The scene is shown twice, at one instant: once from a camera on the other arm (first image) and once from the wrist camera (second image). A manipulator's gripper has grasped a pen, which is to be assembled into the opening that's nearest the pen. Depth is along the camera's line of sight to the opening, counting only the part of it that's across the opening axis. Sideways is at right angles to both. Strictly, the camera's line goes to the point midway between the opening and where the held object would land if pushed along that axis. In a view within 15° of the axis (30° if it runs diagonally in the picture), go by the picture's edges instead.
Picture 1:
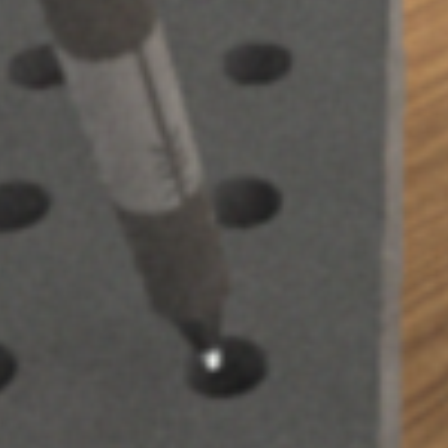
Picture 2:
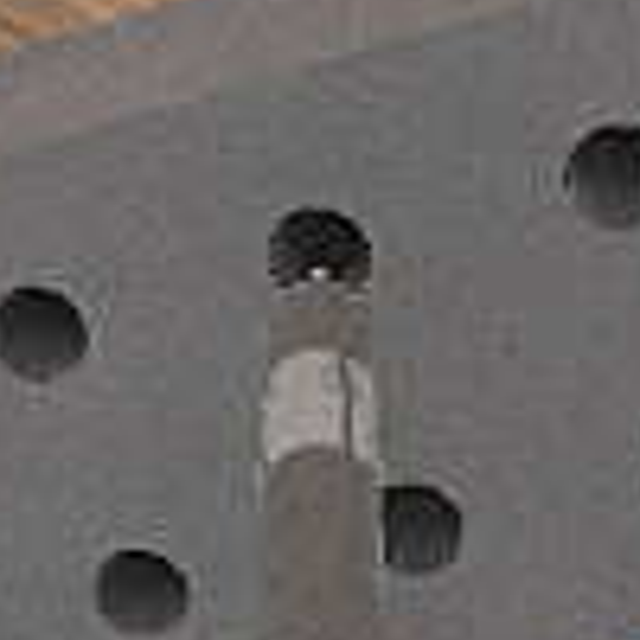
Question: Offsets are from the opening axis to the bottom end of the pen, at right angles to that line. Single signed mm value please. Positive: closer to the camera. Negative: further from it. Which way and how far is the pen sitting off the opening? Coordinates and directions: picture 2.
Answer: -1.3
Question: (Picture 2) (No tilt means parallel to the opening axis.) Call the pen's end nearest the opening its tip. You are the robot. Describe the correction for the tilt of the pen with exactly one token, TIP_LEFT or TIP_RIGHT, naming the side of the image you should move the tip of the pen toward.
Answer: TIP_RIGHT
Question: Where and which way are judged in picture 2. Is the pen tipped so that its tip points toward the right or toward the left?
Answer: Its tip points toward the left.
